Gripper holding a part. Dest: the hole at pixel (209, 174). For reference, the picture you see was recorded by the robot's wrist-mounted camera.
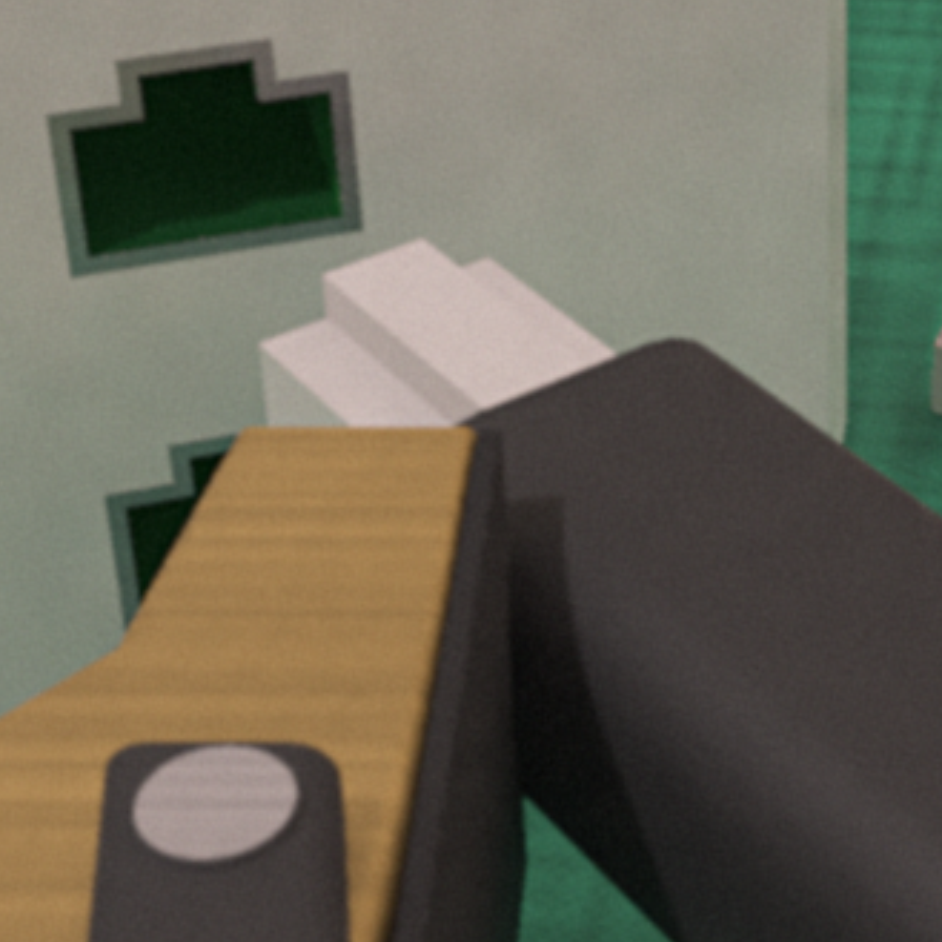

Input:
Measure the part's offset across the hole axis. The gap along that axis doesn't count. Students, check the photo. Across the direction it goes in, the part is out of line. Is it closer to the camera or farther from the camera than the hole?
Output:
Farther

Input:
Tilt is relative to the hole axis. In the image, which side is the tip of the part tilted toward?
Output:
Left

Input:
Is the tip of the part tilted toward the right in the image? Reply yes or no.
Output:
no
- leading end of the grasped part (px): (379, 360)
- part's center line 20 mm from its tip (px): (633, 576)
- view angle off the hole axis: 29°
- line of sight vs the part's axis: 41°
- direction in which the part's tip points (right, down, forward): [-0.61, -0.36, 0.71]
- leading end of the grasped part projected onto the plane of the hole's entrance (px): (344, 252)
